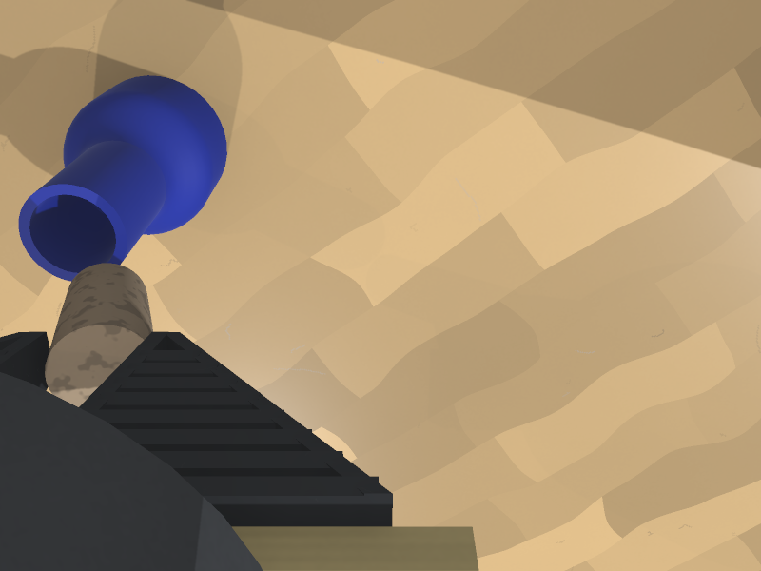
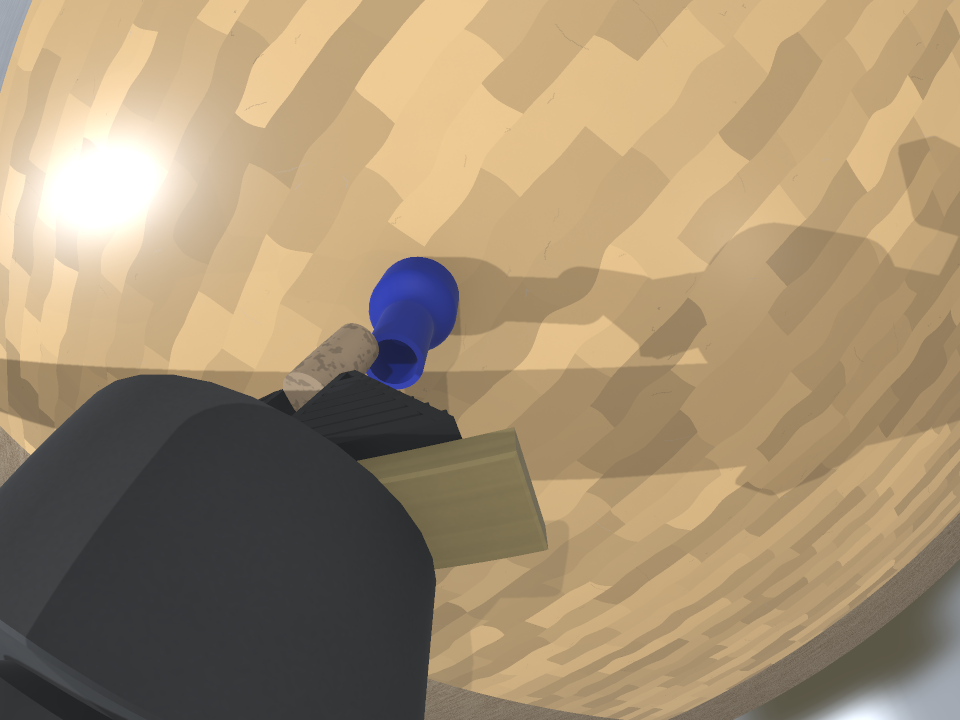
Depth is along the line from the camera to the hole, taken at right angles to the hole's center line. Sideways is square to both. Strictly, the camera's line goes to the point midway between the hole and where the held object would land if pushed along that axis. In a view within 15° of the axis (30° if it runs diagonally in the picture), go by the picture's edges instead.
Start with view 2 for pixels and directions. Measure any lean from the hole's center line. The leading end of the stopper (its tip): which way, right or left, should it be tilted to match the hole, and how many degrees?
Left, 11°
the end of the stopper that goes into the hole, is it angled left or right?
right
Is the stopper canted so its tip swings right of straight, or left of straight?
Right
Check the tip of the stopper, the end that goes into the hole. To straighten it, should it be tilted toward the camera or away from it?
Away from it
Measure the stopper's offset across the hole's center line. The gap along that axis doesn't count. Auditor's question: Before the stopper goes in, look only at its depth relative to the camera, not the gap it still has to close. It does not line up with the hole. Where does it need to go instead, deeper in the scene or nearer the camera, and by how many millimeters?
Deeper in the scene, 3.2 mm
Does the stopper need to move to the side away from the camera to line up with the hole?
Yes
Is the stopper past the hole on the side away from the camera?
No
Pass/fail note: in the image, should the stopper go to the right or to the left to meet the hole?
To the right
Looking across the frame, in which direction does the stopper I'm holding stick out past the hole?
To the left.
